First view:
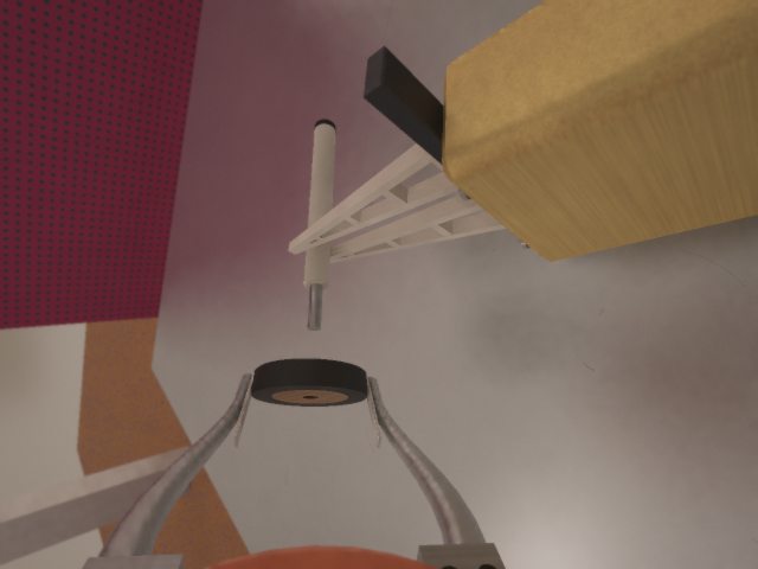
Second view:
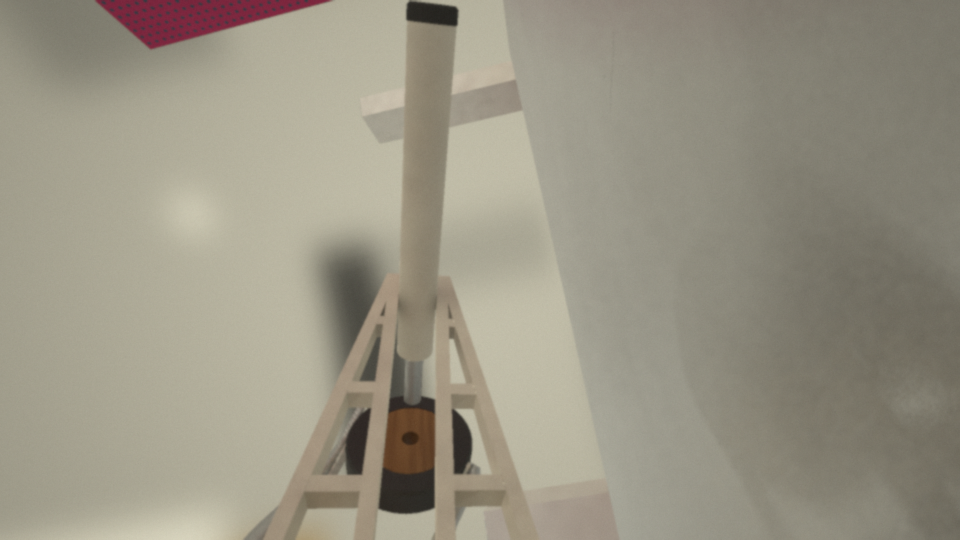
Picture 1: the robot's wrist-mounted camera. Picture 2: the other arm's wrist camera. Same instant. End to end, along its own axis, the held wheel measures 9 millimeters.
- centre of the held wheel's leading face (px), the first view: [311, 372]
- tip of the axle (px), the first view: [314, 328]
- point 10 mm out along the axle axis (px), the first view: [312, 353]
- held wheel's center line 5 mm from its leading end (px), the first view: [310, 386]
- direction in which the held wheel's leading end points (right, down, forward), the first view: [-0.01, -0.90, 0.43]
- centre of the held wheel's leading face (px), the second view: [410, 438]
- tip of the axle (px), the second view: [412, 398]
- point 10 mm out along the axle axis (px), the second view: [411, 421]
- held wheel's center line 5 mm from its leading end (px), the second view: [409, 448]
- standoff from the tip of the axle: 17 mm
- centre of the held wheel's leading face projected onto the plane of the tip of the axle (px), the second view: [412, 398]
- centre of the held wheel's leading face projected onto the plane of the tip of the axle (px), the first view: [314, 328]
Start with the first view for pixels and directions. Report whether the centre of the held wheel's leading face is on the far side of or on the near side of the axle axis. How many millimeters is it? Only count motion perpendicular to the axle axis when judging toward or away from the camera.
0 mm
